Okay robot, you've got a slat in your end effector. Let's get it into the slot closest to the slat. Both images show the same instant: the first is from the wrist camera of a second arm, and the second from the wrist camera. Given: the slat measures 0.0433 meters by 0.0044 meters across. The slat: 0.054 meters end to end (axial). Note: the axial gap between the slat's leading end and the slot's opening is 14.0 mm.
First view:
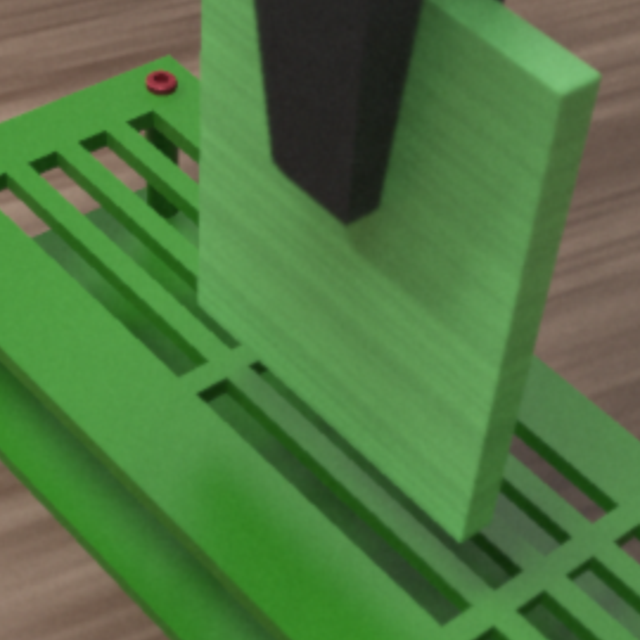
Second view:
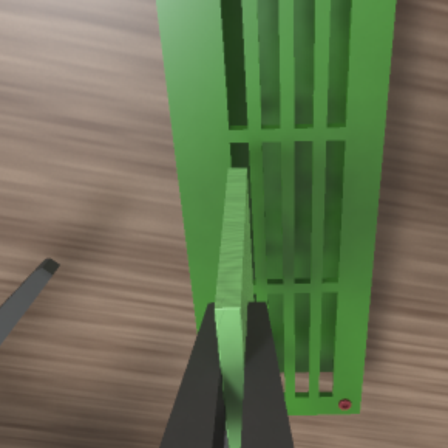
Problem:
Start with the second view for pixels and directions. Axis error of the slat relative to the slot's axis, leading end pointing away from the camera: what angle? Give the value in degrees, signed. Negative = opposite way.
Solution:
-0.1
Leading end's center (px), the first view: (338, 410)
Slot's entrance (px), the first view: (328, 495)
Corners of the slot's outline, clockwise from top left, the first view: (195, 393), (226, 377), (473, 605), (442, 627)
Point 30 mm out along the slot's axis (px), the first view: (350, 299)
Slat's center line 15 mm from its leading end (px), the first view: (350, 306)
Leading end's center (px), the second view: (242, 246)
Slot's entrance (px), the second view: (243, 219)
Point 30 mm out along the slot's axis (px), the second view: (240, 283)
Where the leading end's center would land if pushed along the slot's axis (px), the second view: (243, 219)
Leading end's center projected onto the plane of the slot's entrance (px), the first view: (328, 494)
